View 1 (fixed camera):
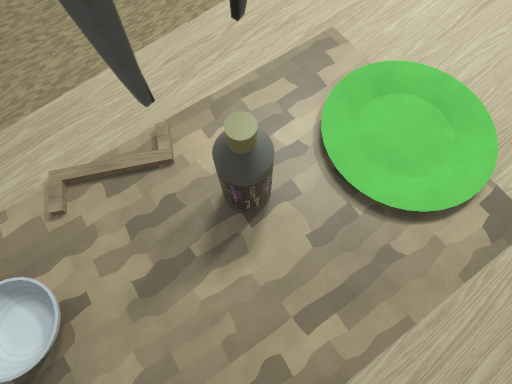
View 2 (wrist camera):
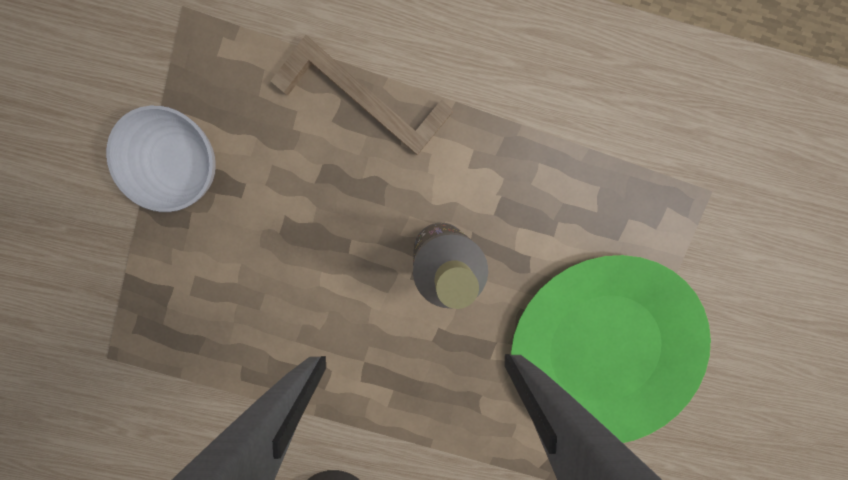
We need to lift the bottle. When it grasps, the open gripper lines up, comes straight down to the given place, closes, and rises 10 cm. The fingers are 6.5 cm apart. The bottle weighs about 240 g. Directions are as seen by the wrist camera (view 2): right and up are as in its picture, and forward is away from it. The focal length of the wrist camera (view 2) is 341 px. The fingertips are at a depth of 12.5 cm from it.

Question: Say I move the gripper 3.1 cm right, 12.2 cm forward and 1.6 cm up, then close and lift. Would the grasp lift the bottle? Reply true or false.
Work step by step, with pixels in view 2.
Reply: Open fingertips: (417, 279) and (507, 278)
Their height above the table: 12.7 cm
Way in: clear.
The fingers overlap it by 2.4 cm from their tips.
Width at the pads: 2.8 cm
Once gripped, the pads press on it head-on.
Weight: about 240 g
Center of mass: (445, 261), 0.0 cm horizontally from the middle of where it's gripped
The pads can hold that.
Answer: true
